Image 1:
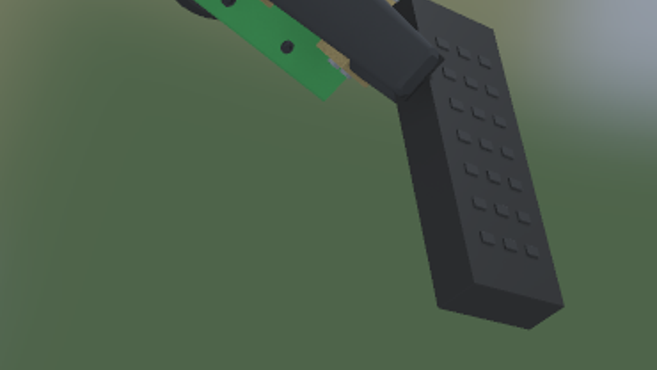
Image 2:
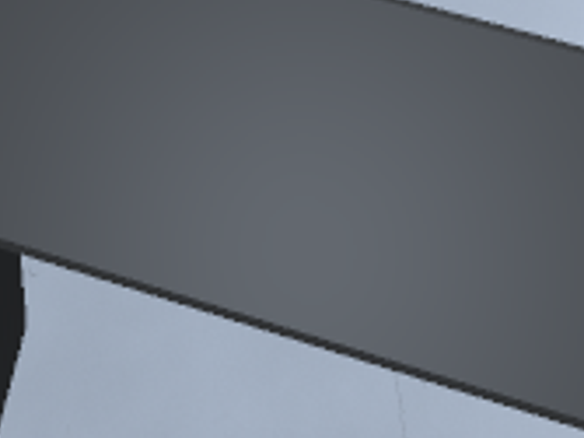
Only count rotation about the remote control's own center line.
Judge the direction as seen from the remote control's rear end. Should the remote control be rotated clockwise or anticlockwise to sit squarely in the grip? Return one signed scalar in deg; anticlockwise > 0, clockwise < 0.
18

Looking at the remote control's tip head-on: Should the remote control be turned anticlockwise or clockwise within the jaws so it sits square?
Clockwise

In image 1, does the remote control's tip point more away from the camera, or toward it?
Toward

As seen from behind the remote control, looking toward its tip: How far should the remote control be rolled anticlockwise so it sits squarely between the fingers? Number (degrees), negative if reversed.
18

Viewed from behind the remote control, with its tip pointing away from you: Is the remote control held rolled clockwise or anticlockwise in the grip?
Clockwise
